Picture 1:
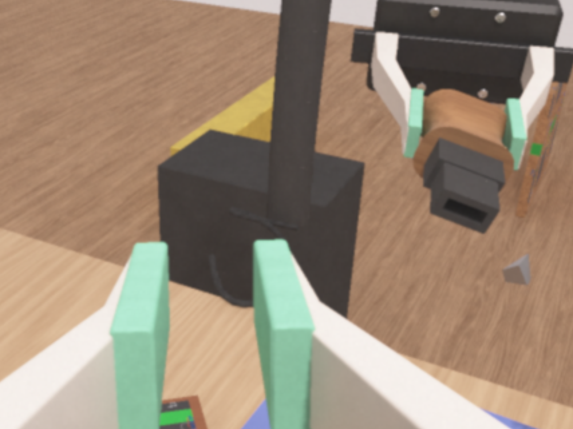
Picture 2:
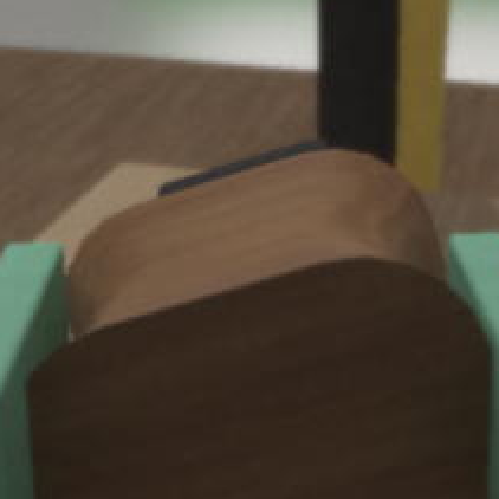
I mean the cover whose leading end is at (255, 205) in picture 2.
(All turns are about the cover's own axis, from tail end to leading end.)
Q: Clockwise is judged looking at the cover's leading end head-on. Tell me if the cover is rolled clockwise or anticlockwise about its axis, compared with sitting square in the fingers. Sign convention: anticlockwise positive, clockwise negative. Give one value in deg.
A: -16.1
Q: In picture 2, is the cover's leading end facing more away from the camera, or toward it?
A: away
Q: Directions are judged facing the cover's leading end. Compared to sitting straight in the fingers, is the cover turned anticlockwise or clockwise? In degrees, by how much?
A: 16.1° clockwise
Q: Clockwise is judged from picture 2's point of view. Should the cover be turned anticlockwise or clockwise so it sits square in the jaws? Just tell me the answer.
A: clockwise
